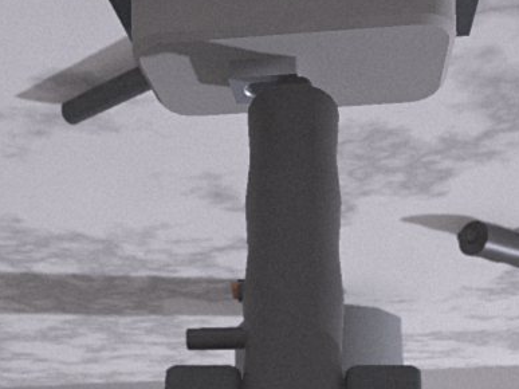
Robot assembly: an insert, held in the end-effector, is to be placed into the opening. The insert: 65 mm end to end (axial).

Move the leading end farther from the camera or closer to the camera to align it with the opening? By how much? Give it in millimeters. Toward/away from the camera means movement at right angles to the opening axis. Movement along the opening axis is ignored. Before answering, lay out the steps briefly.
Leading end at (293, 86), opening at (265, 89)
Gap along the axis ≈ 0.6 mm
Pushed straight in, it lands at (293, 81)
Its miss has a component of 7.5 px closer to the camera
Scale that way ≈ 3.79 px/mm
Offset = 7.5 / 3.79 = 2.0 mm
Answer: Farther, 2.0 mm
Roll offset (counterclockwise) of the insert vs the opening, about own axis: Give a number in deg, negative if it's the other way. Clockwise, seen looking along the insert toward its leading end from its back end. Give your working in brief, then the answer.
Across its leading end, its midline runs from (274, 86) to (312, 85)
Matched to the opening, that would run from (274, 87) to (312, 84)
So it's rolled about 2° clockwise
Answer: -2
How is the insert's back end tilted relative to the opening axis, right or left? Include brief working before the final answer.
Leading end at (293, 86)
30 mm back along its center line: (293, 288)
If it were straight, that would be at (299, 316)
The difference has a component of 6.8 px left
At about 8.27 px/mm, that's 6.8 / 8.27 = 0.8 mm
Its back end leans asin(0.8 / 30) = 2° that way, so its leading end points right
Answer: Left
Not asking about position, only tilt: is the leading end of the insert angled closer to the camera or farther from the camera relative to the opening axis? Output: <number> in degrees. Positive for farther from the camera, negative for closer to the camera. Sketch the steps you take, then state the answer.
If it were straight, the insert would be seen about 63° from end-on
It's seen about 45° from end-on
Its back end leans 63 - 45 = 18° closer to the camera, so its leading end points farther from the camera
Answer: +18
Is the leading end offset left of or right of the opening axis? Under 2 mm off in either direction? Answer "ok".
Right
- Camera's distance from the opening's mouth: 10.9 cm
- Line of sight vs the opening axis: 63°
